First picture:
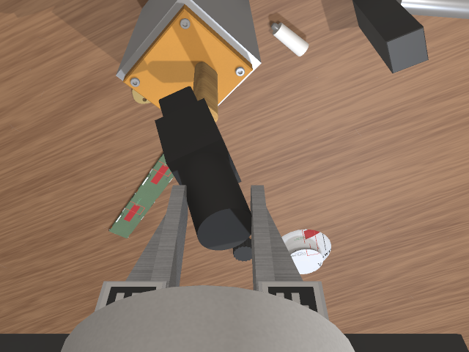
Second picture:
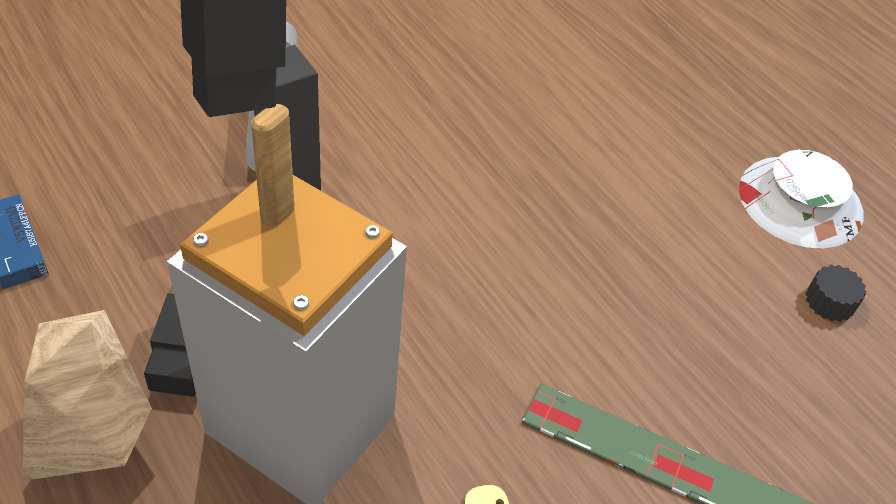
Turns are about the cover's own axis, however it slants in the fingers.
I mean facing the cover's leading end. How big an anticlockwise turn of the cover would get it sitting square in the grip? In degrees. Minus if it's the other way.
18

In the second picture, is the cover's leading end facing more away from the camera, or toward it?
away

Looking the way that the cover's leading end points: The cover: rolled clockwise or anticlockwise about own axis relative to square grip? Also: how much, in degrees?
anticlockwise, 18 degrees

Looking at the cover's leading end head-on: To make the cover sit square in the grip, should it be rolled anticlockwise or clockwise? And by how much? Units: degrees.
anticlockwise, 18 degrees

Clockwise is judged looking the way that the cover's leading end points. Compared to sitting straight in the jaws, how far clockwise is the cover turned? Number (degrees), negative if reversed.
-18
